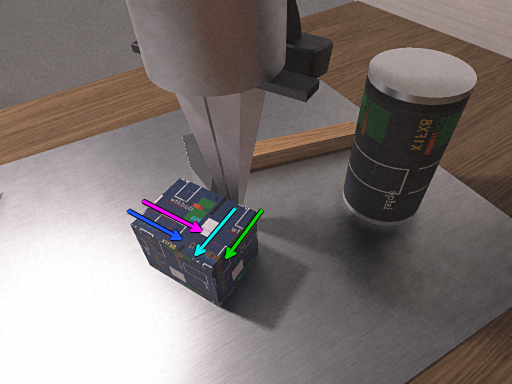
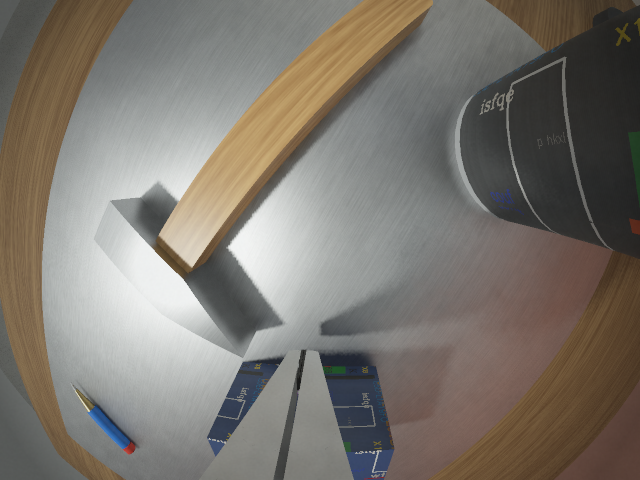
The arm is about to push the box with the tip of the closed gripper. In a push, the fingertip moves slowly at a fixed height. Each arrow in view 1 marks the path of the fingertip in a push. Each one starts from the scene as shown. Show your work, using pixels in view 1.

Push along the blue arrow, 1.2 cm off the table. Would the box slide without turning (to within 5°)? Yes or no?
Center of mass: (199, 240)
Path: (129, 211) to (180, 238)
The line of the push goes through the center of mass.
That leaves almost no lever to turn it.
Answer: Yes

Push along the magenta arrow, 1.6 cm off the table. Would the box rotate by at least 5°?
Center of mass: (199, 240)
Path: (143, 201) to (200, 230)
Looking along the push, its line passes 1.3 cm left of the center of mass.
Pushing on the left turns it clockwise.
Answer: Yes.

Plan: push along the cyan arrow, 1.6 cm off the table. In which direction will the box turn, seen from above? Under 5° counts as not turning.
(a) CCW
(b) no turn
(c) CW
Center of mass: (199, 240)
Path: (234, 209) to (196, 254)
The line of the push goes through the center of mass.
That leaves almost no lever to turn it.
Answer: b
